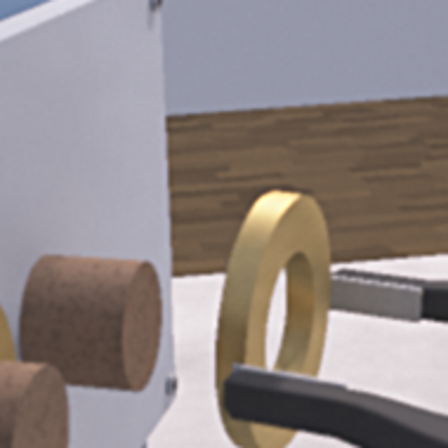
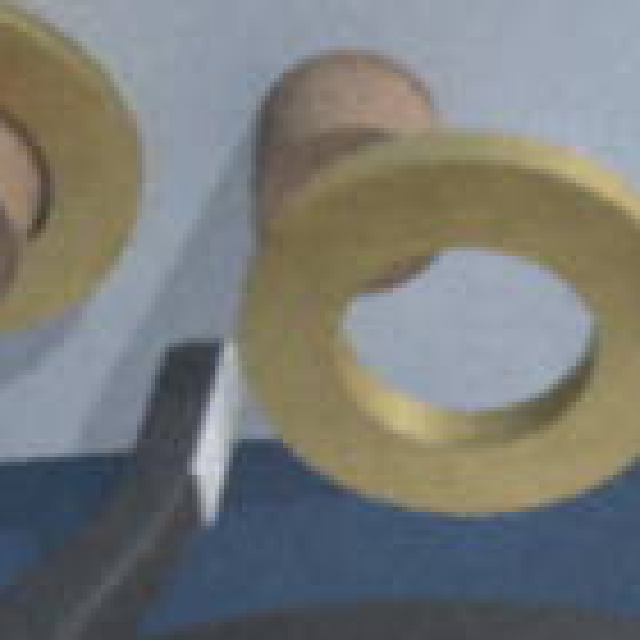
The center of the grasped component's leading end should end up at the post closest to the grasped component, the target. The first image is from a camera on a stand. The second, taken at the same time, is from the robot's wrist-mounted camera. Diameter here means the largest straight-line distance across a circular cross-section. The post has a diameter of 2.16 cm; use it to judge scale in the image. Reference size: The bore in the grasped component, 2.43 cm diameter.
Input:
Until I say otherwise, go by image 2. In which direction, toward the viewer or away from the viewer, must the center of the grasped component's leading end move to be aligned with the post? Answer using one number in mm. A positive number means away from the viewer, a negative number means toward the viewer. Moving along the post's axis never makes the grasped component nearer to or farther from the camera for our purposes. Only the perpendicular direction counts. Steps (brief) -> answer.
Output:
Image 2: leading end at (468, 317), post at (353, 215)
Image 1: leading end at (261, 319), post at (143, 326)
Let g be the gap along the axis, d the offset away from image 2's camera, and s the offset to the right in image 2
s ≈ 10.3 mm
In image 2 it looks 10.5 mm out along the axis: 0.54 g + 0.84 d - 0.06 s = 10.5
In image 1 it looks 19.7 mm out along the axis: 0.95 g + 0.13 d + 0.27 s = 19.7
Solving: g = 17.5 mm, d = 2.0 mm
Answer: -2.0

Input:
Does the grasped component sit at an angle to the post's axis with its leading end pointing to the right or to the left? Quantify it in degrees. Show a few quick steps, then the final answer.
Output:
Leading end at (468, 317)
10 mm back along its center line: (465, 388)
If it were straight, that would be at (479, 385)
The difference has a component of 14.0 px to the left
At about 11.08 px/mm, that's 14.0 / 11.08 = 1.3 mm
Its back end leans asin(1.3 / 10) = 7° that way, so its leading end points to the right
Answer: right, 7°

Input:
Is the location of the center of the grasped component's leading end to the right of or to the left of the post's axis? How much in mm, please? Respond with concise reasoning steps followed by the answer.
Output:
Leading end at (468, 317), post at (353, 215)
Gap along the axis ≈ 17.5 mm
Pushed straight on, it lands at (451, 219)
Its miss has a component of 96.7 px to the right
Scale that way ≈ 9.39 px/mm
Offset = 96.7 / 9.39 = 10.3 mm
Answer: right, 10.3 mm

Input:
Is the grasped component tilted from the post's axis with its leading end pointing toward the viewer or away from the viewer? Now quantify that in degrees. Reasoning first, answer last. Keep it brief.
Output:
If it were straight, the grasped component would be seen about 38° from end-on
It's seen about 39° from end-on
Its back end leans 39 - 38 = 1° away from the viewer, so its leading end points toward the viewer
Answer: toward, 1°

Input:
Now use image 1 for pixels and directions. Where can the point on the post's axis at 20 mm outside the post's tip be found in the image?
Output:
(262, 335)

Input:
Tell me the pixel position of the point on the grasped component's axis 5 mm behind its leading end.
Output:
(290, 324)

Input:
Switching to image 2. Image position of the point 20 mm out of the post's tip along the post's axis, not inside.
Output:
(360, 331)

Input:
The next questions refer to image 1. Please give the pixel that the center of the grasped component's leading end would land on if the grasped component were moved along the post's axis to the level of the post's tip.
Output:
(162, 312)

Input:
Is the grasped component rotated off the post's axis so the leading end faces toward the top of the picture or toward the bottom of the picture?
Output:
up

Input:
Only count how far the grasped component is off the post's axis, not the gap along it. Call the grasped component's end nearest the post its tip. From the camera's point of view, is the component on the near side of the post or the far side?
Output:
The far side.

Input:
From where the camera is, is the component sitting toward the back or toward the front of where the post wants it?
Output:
back
